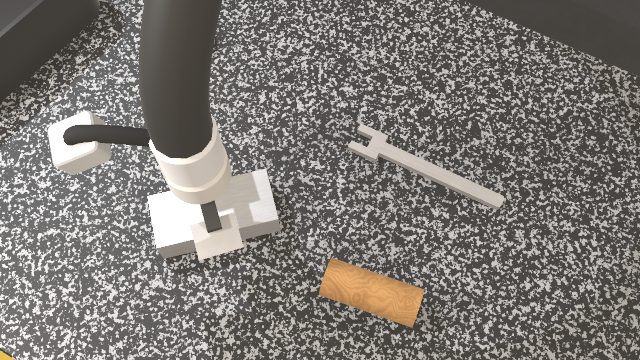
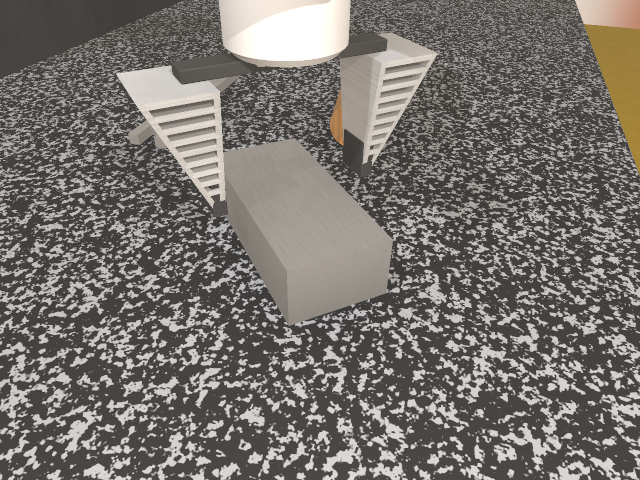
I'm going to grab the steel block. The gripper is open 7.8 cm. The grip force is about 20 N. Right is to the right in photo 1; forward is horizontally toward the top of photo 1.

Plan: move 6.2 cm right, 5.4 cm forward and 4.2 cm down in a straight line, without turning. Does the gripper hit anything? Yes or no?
Yes
